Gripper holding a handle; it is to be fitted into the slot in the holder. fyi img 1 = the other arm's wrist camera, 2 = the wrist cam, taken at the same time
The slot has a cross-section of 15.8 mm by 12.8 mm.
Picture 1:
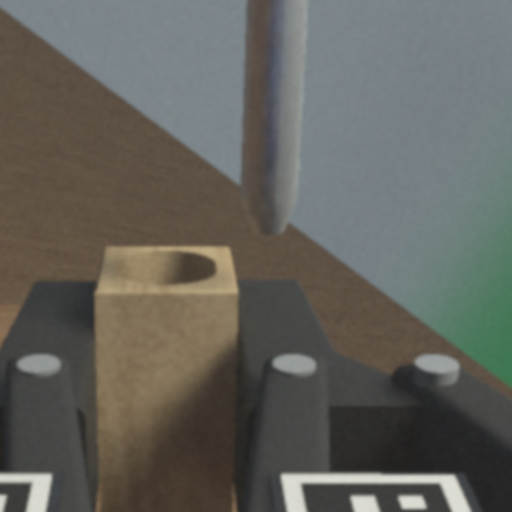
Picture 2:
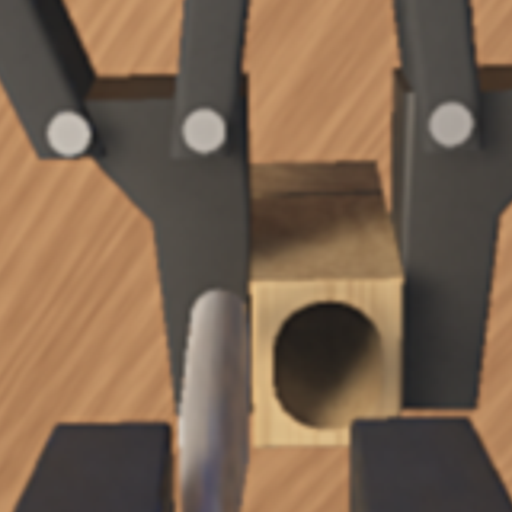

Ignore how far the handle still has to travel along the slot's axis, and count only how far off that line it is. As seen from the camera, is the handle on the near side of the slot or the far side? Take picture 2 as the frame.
near
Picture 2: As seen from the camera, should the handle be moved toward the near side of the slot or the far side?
far
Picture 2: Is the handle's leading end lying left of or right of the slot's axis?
Left
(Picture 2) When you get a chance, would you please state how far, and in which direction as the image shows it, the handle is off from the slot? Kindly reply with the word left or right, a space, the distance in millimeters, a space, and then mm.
left 11.6 mm
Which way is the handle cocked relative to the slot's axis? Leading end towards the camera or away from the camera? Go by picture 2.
Away
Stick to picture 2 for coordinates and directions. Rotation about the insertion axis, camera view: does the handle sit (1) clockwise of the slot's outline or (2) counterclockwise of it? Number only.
2
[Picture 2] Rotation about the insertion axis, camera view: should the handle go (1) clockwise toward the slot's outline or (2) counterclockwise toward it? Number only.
1
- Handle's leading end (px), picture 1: [266, 227]
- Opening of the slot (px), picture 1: [166, 266]
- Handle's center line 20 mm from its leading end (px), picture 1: [274, 53]
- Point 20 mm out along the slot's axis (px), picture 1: [166, 106]
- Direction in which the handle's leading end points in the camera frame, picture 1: [0.00, 0.90, 0.43]
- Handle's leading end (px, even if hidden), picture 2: [222, 321]
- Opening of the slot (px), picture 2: [327, 366]
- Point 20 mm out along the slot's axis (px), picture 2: [334, 431]
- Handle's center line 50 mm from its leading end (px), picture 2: [212, 475]
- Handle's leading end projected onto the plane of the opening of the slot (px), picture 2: [223, 301]
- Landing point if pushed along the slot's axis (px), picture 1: [264, 285]
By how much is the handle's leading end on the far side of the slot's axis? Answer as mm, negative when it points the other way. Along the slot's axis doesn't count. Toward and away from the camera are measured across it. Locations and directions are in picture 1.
-7.5
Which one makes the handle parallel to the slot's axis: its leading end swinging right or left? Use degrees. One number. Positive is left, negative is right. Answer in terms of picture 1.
0
